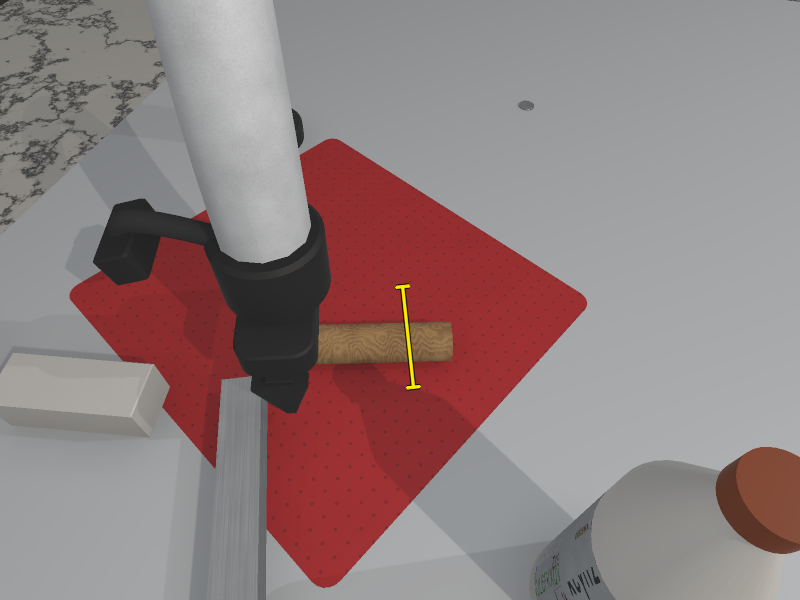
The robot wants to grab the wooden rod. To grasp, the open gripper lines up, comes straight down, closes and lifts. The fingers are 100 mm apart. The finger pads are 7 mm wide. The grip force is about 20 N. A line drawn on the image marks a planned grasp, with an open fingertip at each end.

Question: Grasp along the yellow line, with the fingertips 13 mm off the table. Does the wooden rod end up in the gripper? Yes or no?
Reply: Yes
